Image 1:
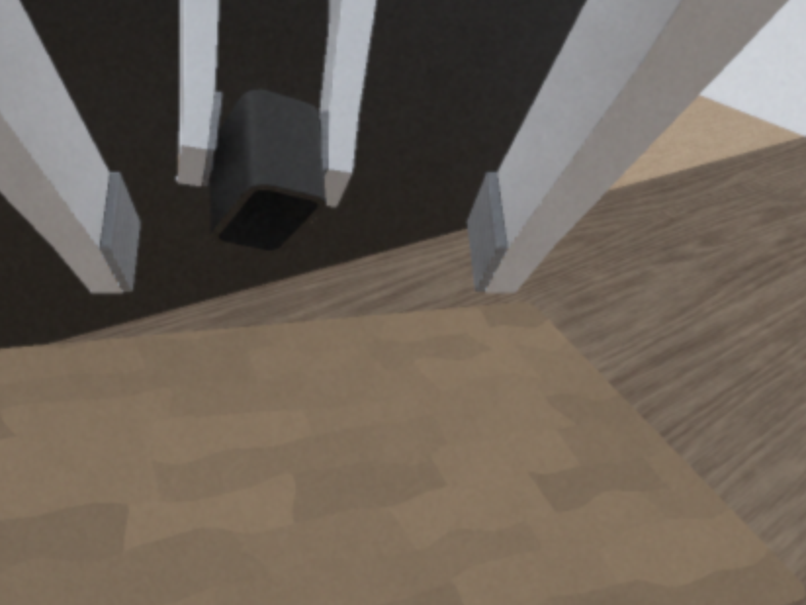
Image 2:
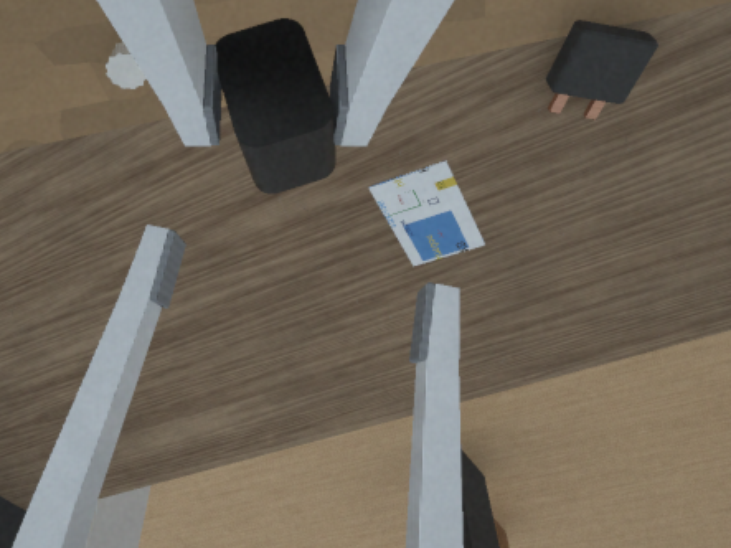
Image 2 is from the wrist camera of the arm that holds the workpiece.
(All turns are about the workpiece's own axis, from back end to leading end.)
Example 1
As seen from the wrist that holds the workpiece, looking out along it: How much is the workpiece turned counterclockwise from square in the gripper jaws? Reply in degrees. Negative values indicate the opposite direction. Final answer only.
16

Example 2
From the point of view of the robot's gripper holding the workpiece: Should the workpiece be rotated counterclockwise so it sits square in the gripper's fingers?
No

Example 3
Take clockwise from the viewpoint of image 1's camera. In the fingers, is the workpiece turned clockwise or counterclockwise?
Clockwise

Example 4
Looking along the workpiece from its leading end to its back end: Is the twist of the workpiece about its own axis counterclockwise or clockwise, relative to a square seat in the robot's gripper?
Clockwise
